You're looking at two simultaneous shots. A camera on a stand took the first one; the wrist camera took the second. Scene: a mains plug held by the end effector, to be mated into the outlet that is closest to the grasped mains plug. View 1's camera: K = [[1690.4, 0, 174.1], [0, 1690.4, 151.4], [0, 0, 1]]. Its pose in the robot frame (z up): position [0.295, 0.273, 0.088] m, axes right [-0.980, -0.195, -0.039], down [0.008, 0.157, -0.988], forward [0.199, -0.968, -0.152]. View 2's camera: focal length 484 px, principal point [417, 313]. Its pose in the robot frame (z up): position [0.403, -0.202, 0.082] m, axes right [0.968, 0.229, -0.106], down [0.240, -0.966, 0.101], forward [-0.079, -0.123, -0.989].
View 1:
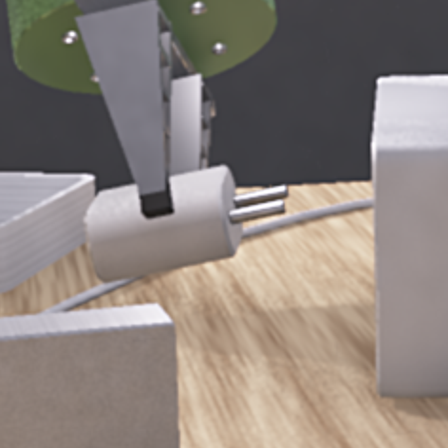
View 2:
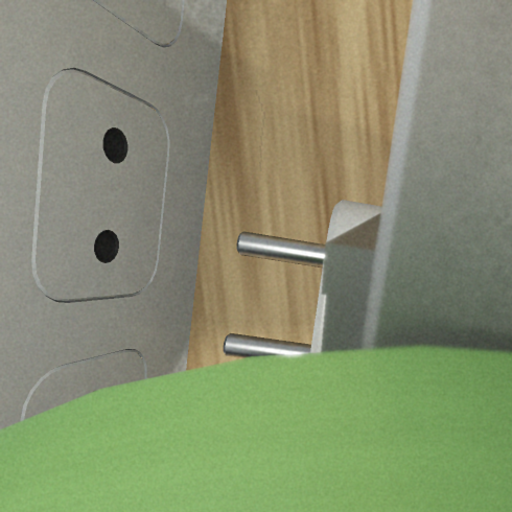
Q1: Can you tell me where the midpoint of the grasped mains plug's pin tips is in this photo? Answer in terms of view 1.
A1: [286, 198]

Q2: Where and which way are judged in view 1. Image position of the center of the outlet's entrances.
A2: [377, 211]

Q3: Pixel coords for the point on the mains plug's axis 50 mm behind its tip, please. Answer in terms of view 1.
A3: [124, 232]

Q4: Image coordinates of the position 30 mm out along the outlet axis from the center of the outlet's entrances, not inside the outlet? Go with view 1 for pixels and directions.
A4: [273, 213]

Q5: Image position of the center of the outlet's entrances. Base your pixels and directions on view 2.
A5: [111, 196]

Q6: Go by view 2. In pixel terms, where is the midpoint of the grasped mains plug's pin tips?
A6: [232, 293]

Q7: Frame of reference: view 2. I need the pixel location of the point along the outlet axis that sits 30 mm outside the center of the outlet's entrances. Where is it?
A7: [261, 221]

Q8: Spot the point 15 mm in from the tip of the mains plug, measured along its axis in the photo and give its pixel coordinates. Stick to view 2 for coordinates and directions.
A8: [314, 305]

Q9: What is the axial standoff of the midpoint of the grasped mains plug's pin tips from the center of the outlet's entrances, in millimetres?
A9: 27 mm

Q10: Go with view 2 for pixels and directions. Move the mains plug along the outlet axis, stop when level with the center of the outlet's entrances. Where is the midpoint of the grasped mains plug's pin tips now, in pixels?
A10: [98, 269]

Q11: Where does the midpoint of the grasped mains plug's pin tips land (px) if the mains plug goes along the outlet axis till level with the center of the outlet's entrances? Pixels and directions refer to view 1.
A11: [378, 197]

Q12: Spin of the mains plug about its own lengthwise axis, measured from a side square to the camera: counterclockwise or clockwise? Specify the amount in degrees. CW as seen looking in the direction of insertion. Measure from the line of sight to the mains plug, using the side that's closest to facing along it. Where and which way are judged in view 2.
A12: counterclockwise, 4.4 degrees

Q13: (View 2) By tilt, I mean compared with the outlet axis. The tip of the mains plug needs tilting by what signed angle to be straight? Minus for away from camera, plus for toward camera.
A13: -10.9°

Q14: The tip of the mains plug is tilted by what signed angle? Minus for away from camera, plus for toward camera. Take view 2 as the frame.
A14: +10.9°

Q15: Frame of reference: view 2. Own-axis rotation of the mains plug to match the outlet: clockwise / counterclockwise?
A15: counterclockwise

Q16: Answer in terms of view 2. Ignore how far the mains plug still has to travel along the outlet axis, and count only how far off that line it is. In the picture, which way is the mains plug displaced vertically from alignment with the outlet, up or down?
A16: Down

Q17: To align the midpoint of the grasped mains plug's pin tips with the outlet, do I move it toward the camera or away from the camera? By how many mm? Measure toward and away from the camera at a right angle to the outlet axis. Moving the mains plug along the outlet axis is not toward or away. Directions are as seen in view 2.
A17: away, 1 mm

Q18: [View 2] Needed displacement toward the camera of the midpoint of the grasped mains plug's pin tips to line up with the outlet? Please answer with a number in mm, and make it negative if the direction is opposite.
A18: -1

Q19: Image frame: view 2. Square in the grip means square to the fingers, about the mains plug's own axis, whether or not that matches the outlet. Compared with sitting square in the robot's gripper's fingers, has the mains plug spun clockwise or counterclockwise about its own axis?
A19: clockwise
